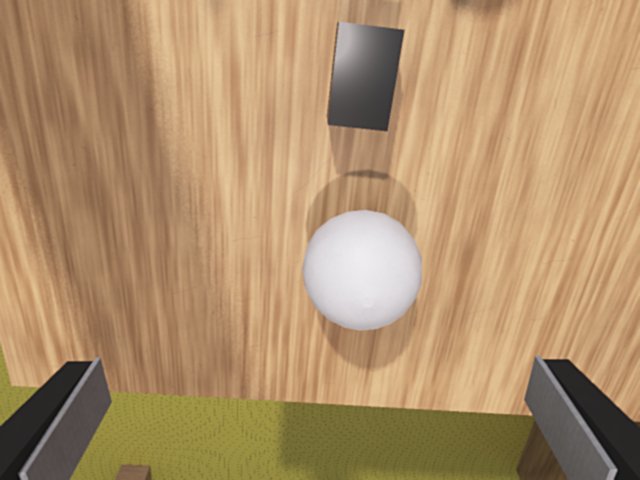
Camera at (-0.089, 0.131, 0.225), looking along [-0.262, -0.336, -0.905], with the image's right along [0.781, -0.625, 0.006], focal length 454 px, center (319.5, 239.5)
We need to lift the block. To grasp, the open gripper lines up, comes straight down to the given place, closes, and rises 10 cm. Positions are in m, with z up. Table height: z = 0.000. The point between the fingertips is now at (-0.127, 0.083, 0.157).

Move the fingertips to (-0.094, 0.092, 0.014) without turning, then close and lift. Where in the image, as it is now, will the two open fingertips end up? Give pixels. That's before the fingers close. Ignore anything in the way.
(272, 107) and (451, 107)

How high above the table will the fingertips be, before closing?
0.014 m

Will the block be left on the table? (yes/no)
no

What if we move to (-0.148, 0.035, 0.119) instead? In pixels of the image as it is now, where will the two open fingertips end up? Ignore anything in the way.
(234, 417) and (489, 415)

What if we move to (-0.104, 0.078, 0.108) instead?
(250, 227) and (537, 226)
